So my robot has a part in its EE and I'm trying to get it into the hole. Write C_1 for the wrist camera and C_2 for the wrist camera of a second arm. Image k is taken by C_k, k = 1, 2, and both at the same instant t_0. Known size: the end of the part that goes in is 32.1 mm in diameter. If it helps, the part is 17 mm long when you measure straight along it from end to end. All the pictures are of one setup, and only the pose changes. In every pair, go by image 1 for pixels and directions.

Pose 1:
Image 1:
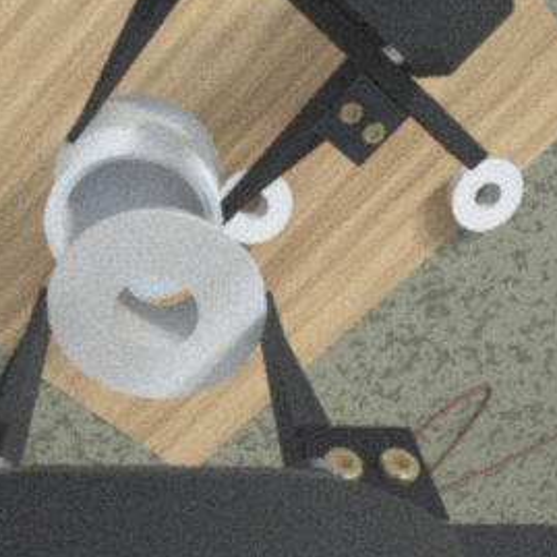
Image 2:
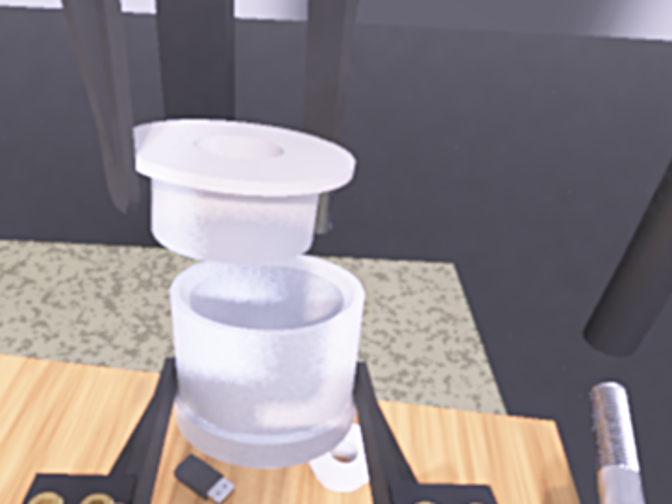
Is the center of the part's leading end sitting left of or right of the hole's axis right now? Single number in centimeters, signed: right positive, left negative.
0.66

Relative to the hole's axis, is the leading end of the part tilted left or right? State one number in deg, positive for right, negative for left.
3.2

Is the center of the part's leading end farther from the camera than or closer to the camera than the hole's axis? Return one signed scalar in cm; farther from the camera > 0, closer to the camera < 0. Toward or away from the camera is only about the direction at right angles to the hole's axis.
0.31
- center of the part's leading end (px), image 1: [161, 273]
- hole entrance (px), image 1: [134, 230]
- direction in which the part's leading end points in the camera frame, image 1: [0.03, -0.50, 0.87]

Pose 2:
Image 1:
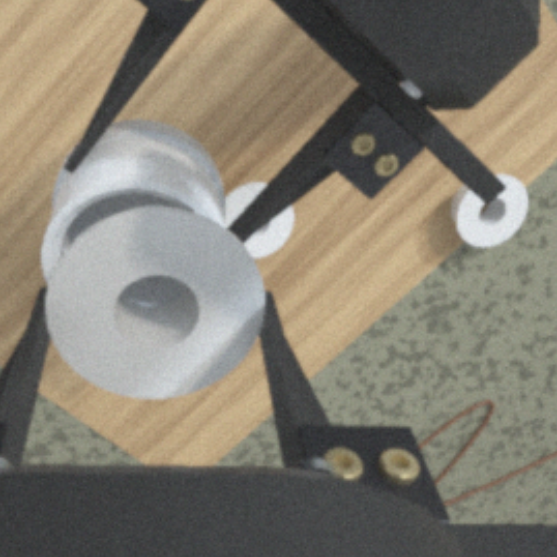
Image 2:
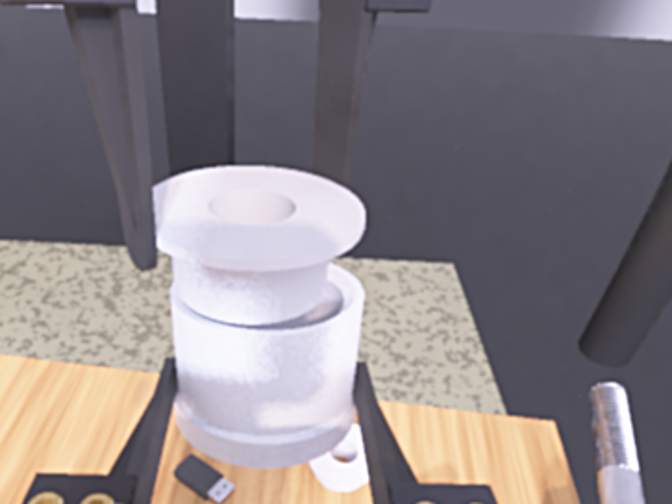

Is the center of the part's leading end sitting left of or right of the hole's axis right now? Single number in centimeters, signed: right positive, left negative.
0.42

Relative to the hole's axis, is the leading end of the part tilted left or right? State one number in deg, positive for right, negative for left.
-2.7

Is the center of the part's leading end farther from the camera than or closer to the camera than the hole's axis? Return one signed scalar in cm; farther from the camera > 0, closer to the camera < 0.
0.01
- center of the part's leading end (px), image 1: [153, 273]
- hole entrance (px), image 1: [135, 265]
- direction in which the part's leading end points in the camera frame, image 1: [-0.08, -0.48, 0.88]

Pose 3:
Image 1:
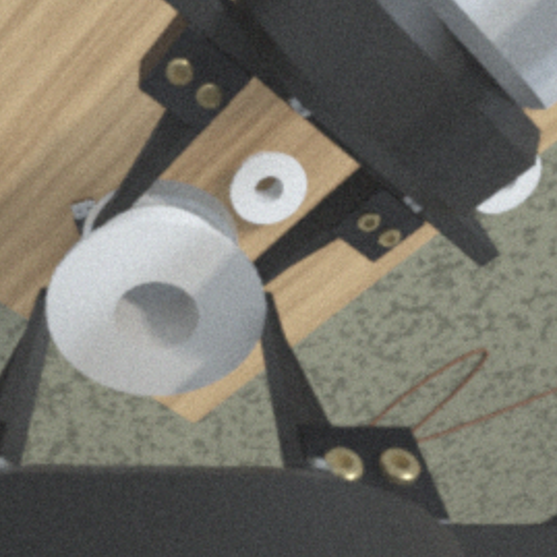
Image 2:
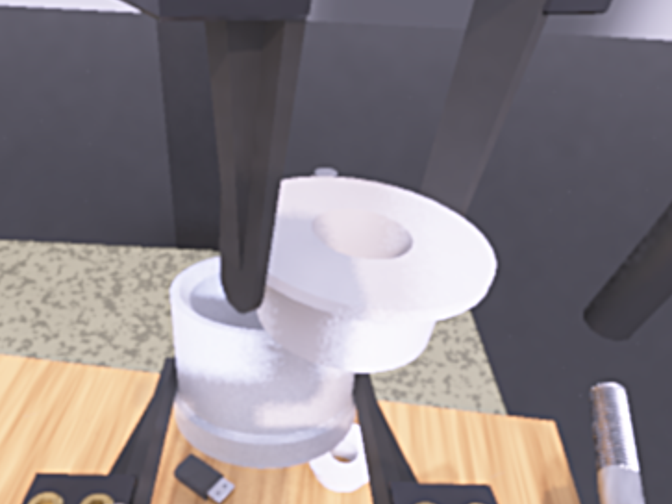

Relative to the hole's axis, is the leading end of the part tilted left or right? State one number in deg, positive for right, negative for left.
-0.8

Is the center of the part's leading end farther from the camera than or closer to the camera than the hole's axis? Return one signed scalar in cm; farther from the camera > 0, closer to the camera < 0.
-2.33
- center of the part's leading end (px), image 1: [157, 271]
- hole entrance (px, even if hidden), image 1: [157, 327]
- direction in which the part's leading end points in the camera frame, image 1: [-0.02, -0.56, 0.83]

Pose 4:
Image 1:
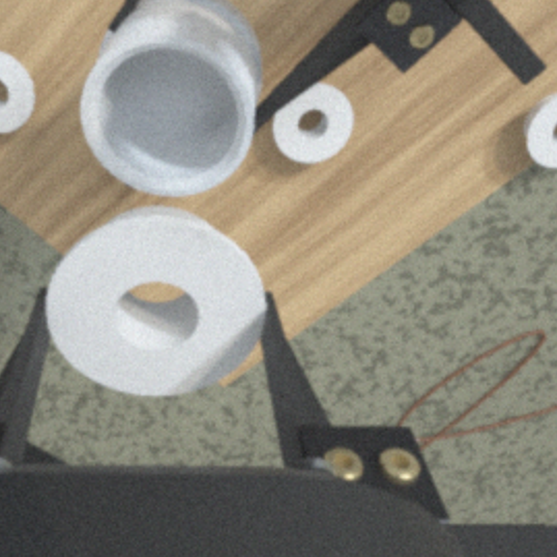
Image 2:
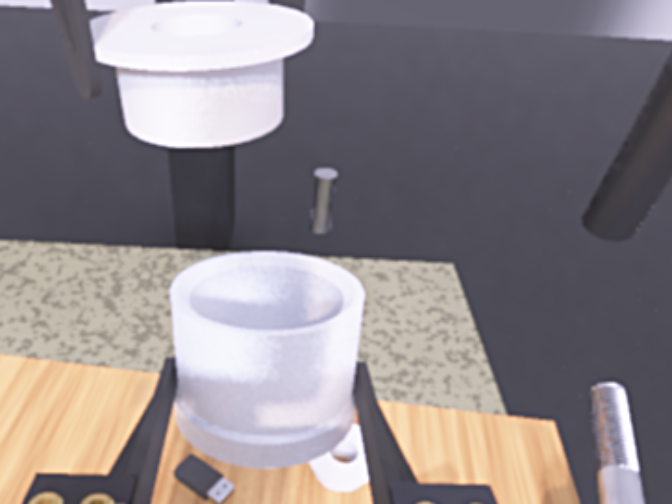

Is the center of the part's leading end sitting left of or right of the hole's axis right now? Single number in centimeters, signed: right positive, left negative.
0.64

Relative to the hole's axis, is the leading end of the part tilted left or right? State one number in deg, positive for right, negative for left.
-6.0

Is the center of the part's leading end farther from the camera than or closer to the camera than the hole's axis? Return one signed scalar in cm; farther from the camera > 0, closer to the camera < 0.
1.82
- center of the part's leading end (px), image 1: [157, 271]
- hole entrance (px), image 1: [166, 122]
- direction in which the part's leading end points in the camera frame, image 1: [-0.02, -0.56, 0.83]
